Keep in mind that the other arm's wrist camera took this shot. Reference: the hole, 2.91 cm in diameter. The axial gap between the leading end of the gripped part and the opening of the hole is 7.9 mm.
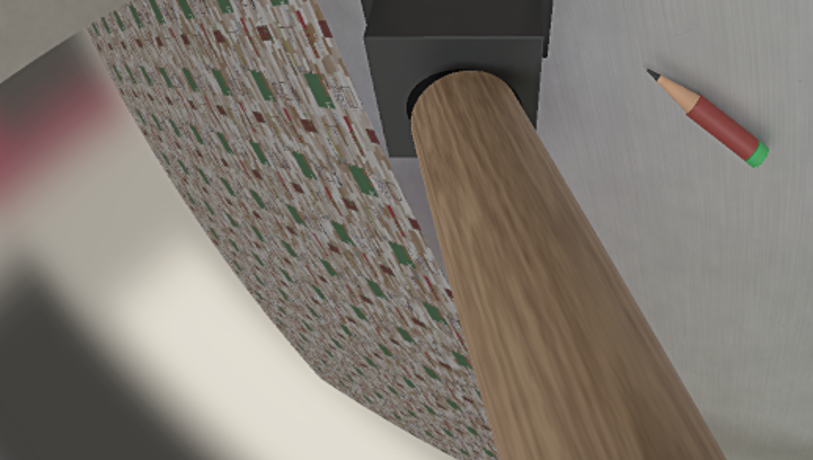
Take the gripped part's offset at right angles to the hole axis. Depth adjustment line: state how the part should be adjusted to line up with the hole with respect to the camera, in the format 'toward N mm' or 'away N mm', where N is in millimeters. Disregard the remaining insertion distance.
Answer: away 5.8 mm
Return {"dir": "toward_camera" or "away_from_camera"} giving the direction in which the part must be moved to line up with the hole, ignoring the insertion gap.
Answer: {"dir": "away_from_camera"}
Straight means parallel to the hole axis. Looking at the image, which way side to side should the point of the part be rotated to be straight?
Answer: Right
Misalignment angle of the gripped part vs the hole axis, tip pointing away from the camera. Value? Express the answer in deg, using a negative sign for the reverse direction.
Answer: 17
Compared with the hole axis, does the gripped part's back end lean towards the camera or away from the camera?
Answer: Towards
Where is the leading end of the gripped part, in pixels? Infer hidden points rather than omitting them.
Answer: [465, 120]
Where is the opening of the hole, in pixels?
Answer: [464, 112]
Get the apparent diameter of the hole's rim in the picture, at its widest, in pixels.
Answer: 116 px
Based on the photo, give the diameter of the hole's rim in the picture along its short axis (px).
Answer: 79 px
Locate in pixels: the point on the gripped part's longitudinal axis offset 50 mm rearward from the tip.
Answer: [530, 277]
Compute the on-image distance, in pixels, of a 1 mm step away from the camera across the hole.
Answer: 2.7
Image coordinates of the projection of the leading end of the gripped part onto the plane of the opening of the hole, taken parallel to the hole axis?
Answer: [466, 95]
